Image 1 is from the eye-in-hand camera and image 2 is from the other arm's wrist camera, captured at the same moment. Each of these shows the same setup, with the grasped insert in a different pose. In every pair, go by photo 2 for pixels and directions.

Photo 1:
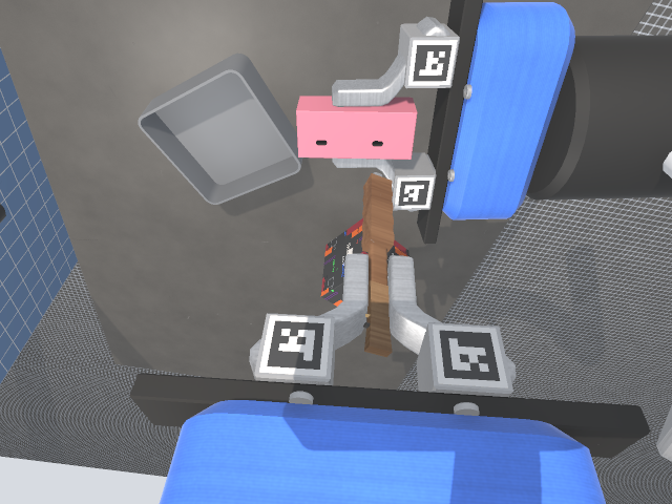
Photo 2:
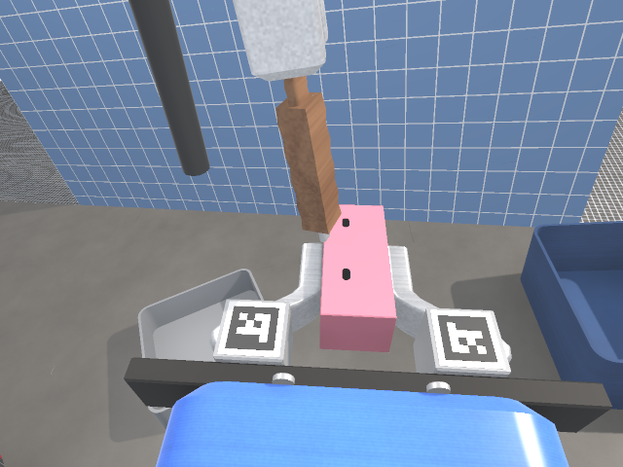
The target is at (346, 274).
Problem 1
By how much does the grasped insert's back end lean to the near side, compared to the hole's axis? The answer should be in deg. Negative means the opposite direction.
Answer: -1.7
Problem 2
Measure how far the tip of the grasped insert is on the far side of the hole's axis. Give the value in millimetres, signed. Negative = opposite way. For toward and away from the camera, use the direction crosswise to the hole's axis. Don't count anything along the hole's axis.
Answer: 0
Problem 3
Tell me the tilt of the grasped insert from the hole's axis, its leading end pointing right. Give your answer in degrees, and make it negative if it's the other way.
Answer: 9.2
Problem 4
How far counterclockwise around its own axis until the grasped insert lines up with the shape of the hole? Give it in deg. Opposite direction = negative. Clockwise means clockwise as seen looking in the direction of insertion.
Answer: 21.7
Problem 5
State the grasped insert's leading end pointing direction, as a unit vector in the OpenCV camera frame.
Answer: [0.17, 0.76, 0.62]

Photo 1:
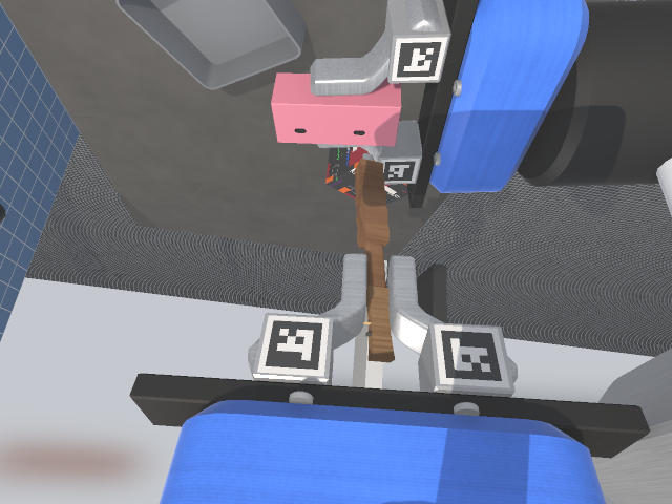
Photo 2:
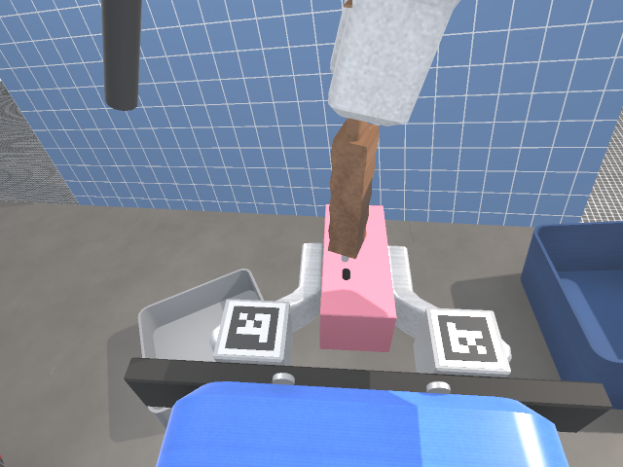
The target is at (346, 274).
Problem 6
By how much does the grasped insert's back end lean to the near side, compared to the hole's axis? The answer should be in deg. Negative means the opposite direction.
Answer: 4.3
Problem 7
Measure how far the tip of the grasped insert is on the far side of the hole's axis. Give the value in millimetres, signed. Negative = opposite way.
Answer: -3
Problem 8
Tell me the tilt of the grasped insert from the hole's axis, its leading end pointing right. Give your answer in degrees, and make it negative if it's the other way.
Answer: -0.4
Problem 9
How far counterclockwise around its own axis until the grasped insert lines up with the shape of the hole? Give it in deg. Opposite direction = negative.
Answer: 19.5
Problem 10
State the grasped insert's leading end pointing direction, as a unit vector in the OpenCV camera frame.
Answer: [0.02, 0.69, 0.72]

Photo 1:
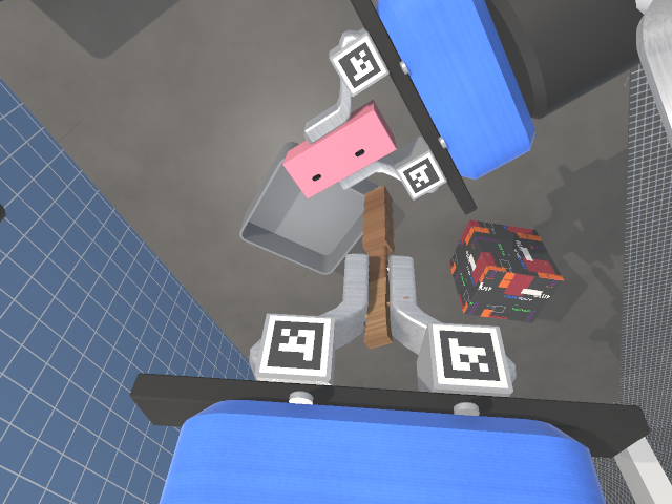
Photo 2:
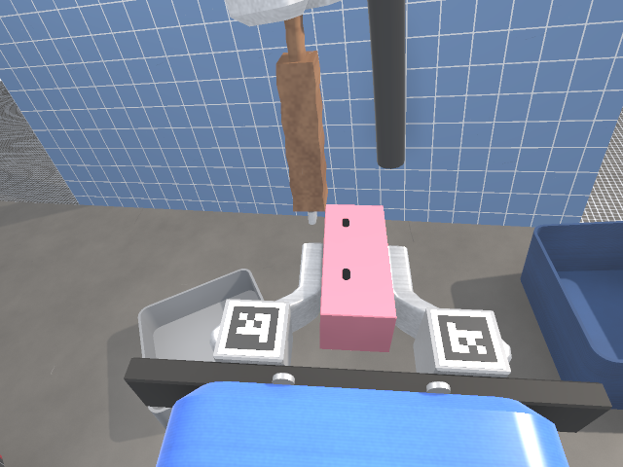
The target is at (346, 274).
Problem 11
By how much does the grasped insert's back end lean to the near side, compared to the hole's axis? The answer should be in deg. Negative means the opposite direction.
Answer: -4.5
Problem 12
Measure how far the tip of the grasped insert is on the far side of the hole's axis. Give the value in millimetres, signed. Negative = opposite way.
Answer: -3
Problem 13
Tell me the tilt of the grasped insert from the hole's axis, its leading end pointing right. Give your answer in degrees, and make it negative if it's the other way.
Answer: 4.4
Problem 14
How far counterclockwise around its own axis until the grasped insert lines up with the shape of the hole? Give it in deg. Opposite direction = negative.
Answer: 3.3
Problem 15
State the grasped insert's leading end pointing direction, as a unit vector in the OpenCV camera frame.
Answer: [0.09, 0.80, 0.60]

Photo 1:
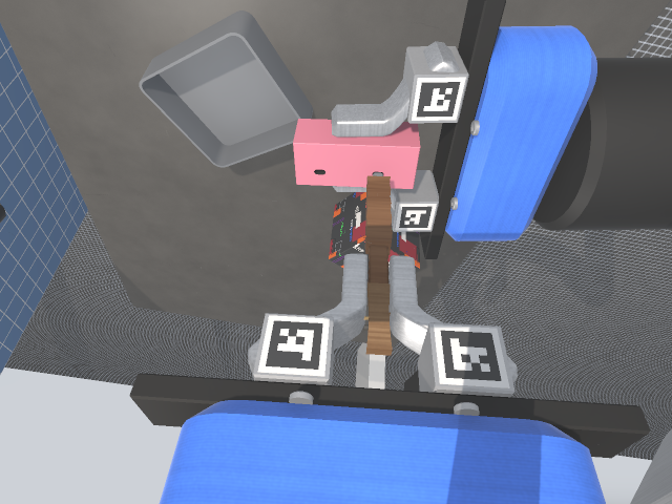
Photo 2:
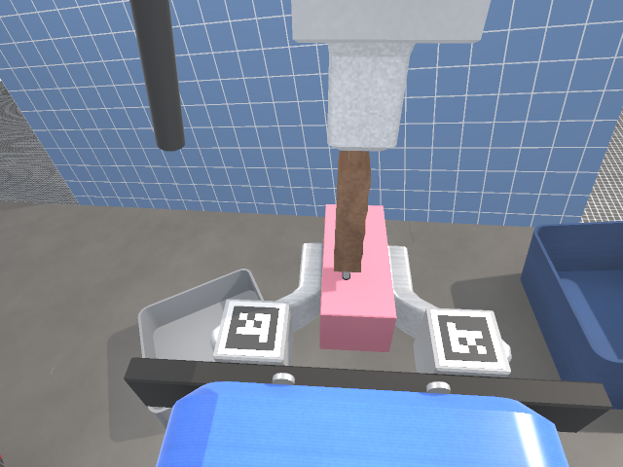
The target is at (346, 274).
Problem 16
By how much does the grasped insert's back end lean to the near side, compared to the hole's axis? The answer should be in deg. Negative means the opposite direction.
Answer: 0.0
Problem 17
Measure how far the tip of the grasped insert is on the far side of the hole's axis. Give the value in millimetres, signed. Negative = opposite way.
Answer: 0
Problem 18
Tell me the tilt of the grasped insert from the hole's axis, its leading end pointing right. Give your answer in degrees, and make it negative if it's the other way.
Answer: 0.0
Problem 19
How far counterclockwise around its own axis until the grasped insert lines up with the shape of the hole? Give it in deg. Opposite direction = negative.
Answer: 0.0
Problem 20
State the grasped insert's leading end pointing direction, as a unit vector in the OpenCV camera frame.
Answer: [0.02, 0.75, 0.67]

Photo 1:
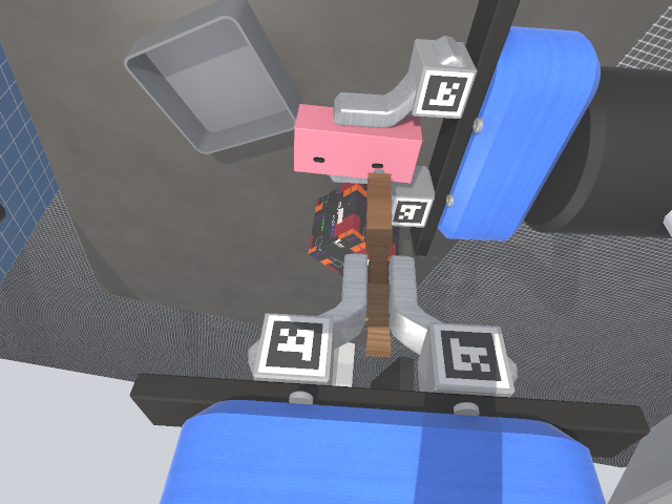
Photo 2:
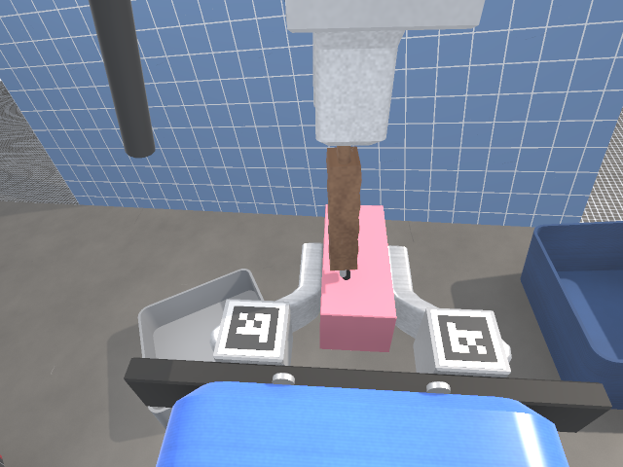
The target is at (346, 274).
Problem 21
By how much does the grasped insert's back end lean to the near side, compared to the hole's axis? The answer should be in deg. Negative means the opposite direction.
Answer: 0.0
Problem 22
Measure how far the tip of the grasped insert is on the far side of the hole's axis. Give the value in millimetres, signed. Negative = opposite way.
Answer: -1
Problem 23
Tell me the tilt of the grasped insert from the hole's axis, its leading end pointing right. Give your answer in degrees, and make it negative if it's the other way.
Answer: 2.2
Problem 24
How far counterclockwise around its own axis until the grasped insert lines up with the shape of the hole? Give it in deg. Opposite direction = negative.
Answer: -4.7
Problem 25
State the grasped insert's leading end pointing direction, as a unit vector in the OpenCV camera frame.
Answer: [0.06, 0.75, 0.66]
